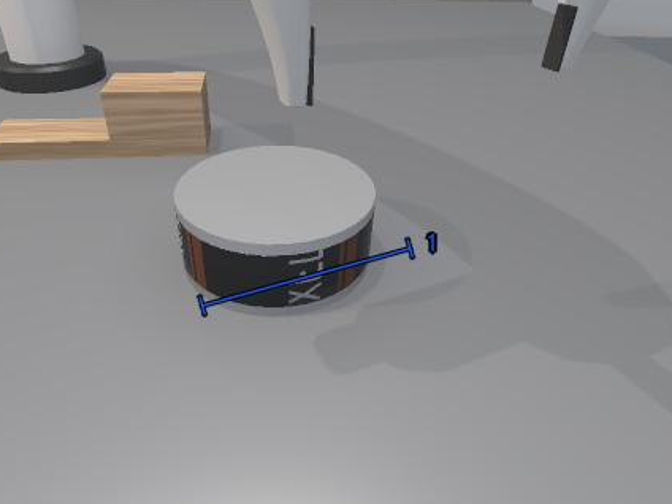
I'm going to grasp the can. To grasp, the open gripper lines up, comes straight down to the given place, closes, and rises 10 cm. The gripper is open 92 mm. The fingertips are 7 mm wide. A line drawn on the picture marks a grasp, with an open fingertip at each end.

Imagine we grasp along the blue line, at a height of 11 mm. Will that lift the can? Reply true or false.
false
